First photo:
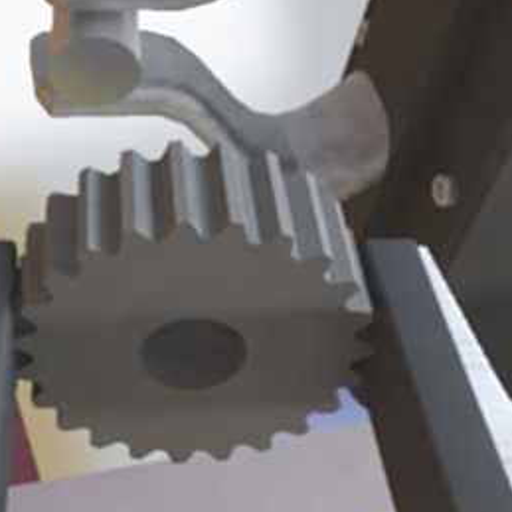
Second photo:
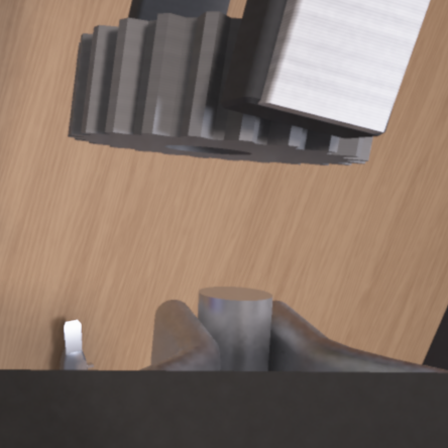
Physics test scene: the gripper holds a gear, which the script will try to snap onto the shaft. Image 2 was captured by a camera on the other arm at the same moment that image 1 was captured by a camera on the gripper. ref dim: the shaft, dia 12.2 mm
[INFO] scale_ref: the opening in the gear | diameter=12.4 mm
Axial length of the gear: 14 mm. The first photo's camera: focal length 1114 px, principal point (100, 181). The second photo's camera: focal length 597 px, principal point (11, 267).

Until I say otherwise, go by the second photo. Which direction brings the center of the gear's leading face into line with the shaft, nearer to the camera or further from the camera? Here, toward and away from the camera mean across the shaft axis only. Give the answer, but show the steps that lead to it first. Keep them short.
The second photo: leading end at (207, 150), shaft at (234, 293)
The first photo: leading end at (185, 271), shaft at (94, 73)
Let g be the gap along the axis, d the offset away from the second photo's camera, and s the offset to the right in the second photo
s ≈ -5.3 mm
In the second photo it looks 20.8 mm out along the axis: 0.98 g + 0.19 d = 20.8
In the first photo it looks 11.4 mm across the axis (right is positive): -0.9 d + 0.44 s = 11.4
Solving: g = 24.2 mm, d = -15.3 mm
Answer: further
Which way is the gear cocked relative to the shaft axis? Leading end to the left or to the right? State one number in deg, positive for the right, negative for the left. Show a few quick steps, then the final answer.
Leading end at (207, 150)
10 mm back along its center line: (218, 80)
If it were straight, that would be at (210, 80)
The difference has a component of 7.5 px to the right
At about 7.27 px/mm, that's 7.5 / 7.27 = 1.0 mm
Its back end leans asin(1.0 / 10) = 6° that way, so its leading end points to the left
Answer: -6
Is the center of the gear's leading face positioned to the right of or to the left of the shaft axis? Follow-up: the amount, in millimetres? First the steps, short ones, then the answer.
Leading end at (207, 150), shaft at (234, 293)
Gap along the axis ≈ 24.3 mm
Pushed straight on, it lands at (199, 310)
Its miss has a component of 34.0 px to the left
Scale that way ≈ 6.42 px/mm
Offset = 34.0 / 6.42 = 5.3 mm
Answer: left, 5.3 mm
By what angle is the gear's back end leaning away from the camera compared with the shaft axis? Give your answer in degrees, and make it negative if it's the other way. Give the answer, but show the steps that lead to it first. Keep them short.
Leading end at (207, 150)
10 mm back along its center line: (218, 80)
If it were straight, that would be at (210, 80)
The difference has a component of 0.4 px further from the camera
At about 0.94 px/mm, that's 0.4 / 0.94 = 0.4 mm
Its back end leans asin(0.4 / 10) = 2° that way, so its leading end points nearer to the camera
Answer: 2
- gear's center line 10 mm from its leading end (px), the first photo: (190, 330)
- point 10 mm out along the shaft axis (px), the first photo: (94, 124)
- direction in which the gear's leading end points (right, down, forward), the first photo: [0.00, -0.64, 0.77]
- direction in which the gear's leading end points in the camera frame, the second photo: [-0.11, 0.98, 0.15]
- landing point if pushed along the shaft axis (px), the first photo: (176, 136)
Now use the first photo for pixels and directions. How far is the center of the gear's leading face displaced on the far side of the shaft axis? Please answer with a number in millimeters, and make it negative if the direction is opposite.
12.1
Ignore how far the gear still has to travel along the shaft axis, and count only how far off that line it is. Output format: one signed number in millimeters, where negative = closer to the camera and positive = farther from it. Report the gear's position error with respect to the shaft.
12.1
